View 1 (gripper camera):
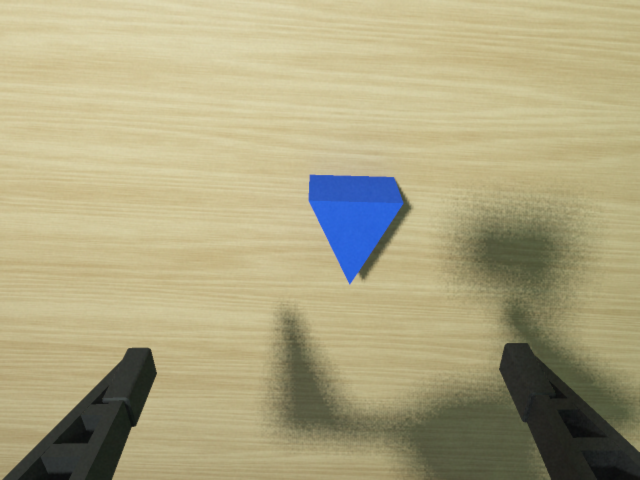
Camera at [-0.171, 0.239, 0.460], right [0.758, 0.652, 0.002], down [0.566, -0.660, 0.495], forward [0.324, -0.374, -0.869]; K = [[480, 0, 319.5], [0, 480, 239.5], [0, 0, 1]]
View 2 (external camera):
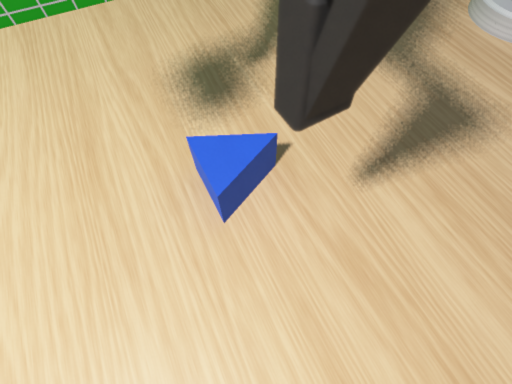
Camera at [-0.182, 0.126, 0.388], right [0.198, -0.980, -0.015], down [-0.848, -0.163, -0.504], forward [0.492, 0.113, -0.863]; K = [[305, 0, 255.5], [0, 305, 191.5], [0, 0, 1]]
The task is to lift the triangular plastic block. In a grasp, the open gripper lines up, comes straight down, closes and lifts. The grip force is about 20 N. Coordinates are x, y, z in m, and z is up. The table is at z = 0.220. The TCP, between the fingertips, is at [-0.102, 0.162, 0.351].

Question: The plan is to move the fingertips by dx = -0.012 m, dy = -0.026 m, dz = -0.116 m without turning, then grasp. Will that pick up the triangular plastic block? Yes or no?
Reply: No

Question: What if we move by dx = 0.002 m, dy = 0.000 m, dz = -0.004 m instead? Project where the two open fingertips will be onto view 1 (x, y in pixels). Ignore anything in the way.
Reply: [165, 354] and [501, 350]

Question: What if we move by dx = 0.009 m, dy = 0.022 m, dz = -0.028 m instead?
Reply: [236, 279] and [544, 275]

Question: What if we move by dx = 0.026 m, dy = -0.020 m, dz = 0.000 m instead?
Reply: [190, 430] and [503, 427]

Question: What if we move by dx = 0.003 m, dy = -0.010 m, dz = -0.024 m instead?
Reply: [166, 331] and [460, 328]

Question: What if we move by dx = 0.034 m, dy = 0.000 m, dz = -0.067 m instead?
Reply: [264, 290] and [499, 287]

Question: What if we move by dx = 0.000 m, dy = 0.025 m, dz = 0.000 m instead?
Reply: [200, 310] and [571, 305]
